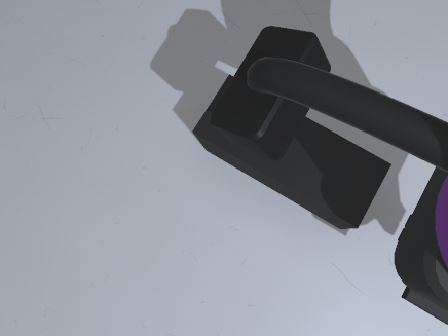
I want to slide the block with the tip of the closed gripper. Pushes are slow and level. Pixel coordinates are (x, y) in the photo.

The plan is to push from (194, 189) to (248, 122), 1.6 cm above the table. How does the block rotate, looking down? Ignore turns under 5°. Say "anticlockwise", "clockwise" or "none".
clockwise
